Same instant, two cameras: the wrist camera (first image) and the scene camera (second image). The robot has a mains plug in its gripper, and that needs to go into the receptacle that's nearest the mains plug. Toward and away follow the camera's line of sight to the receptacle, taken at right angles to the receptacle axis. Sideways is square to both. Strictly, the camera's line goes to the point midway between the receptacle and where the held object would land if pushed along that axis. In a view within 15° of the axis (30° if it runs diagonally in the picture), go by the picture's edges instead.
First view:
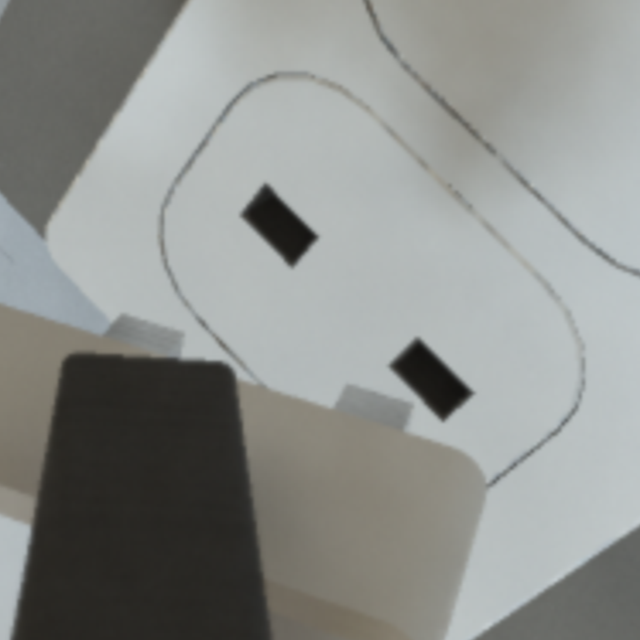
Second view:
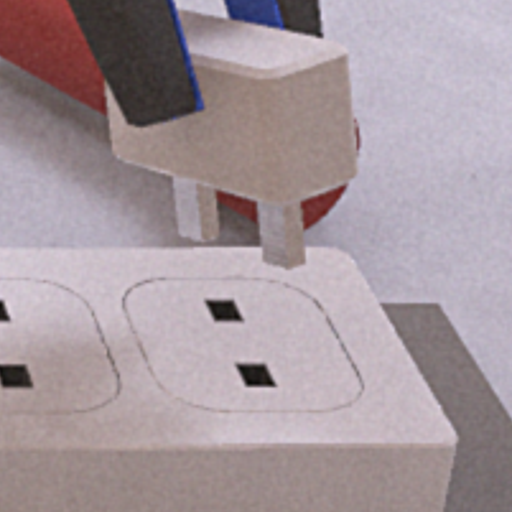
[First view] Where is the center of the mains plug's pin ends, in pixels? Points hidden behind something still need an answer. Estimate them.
(262, 373)

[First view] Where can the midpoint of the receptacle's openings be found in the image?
(353, 301)

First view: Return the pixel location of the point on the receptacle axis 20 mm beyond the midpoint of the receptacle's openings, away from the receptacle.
(245, 392)

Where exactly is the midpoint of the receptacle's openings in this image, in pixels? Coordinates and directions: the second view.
(239, 342)

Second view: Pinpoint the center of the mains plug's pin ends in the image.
(241, 250)

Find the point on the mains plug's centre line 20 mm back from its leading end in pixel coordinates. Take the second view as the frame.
(230, 142)

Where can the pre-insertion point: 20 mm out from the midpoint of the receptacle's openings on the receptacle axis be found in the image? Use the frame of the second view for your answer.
(254, 244)

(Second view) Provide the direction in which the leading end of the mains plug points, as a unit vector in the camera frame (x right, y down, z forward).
[0.16, 0.95, 0.27]

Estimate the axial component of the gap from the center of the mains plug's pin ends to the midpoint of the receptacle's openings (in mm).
18.8

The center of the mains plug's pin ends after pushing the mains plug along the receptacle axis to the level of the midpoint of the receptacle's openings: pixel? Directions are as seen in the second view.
(227, 342)

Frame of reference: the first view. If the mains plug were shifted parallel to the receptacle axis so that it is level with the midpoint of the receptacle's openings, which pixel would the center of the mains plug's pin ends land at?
(364, 288)

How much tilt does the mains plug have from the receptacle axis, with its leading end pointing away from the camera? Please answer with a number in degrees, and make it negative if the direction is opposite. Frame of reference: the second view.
-7

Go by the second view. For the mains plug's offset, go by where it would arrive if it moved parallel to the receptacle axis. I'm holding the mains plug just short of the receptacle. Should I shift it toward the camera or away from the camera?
I should shift it away from the camera.

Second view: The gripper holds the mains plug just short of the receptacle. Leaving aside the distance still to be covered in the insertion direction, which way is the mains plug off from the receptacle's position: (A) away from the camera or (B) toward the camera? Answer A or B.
B

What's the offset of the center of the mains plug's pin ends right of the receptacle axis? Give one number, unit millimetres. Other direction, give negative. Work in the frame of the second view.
-2.1

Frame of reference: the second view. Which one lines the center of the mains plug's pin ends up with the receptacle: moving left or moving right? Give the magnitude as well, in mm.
2.1 mm right

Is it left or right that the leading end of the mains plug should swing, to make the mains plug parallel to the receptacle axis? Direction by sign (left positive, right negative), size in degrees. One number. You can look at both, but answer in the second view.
+13

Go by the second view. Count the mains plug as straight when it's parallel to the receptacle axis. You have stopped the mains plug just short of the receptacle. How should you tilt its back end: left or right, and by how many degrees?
Right, 13°

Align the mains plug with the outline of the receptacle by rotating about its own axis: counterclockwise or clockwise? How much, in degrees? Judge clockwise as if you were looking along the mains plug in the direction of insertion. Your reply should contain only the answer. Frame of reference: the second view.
27° clockwise

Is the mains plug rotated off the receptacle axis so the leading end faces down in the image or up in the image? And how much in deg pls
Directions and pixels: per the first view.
10° up

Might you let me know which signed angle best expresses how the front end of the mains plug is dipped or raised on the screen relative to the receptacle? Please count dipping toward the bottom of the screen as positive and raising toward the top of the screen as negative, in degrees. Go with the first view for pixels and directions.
-10°
